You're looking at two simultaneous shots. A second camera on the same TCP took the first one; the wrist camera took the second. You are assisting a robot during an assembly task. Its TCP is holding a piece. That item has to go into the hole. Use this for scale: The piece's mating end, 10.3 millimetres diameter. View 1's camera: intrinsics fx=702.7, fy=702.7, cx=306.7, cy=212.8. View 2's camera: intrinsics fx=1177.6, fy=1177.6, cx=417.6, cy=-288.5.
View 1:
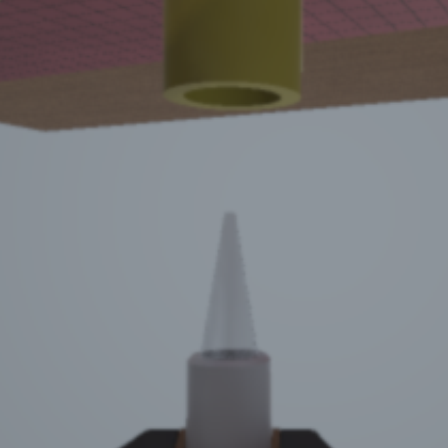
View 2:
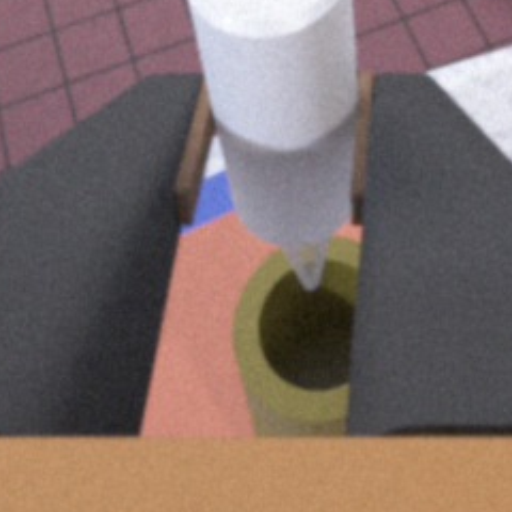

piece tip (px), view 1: (230, 212)
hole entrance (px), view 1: (232, 97)
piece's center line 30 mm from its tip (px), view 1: (229, 379)
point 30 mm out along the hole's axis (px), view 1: (232, 257)
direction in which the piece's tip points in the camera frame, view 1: [0.00, -1.00, 0.04]
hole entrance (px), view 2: (321, 322)
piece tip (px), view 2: (310, 281)
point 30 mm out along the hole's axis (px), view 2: (308, 226)
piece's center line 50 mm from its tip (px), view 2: (281, 68)
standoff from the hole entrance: 21.8 mm
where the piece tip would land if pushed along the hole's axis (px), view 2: (319, 348)
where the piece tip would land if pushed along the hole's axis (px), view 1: (230, 93)
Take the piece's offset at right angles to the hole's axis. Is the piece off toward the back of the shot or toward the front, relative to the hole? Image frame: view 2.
Toward the front
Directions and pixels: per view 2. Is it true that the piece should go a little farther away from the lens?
Yes
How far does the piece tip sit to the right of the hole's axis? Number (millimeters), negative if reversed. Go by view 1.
-0.4
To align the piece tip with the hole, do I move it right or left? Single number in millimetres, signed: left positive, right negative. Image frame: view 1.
-0.4
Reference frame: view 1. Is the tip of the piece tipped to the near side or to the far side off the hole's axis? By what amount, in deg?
0°
